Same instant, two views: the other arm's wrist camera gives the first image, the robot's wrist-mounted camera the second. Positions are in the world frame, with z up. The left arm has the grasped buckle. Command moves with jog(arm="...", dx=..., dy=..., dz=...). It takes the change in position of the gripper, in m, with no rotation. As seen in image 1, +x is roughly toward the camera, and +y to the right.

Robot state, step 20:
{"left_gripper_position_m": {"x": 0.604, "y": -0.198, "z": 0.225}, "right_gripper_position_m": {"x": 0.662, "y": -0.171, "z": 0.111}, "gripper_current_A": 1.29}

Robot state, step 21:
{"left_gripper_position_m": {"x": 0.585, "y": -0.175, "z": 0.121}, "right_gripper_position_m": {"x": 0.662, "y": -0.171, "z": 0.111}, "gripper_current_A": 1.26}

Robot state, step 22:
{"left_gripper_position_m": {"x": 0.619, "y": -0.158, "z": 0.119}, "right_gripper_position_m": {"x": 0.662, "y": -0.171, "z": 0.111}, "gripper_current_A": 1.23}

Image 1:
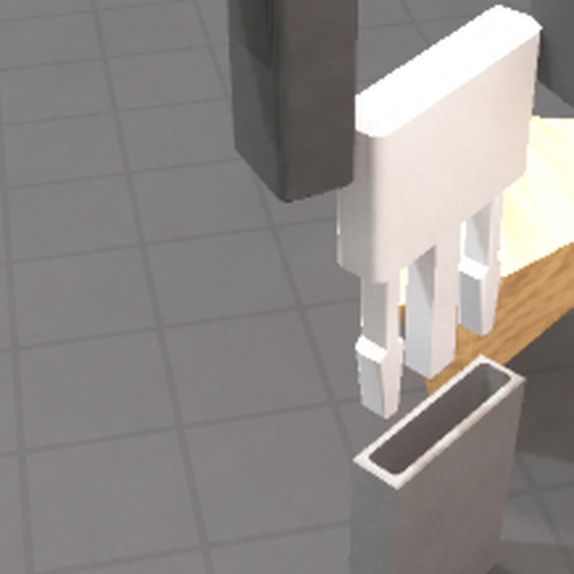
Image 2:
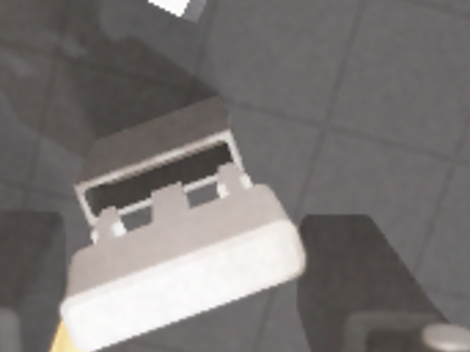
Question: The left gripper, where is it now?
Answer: {"x": 0.619, "y": -0.158, "z": 0.119}
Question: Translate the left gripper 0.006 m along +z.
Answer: jog(arm="left", dx=0.000, dy=0.000, dz=0.006)
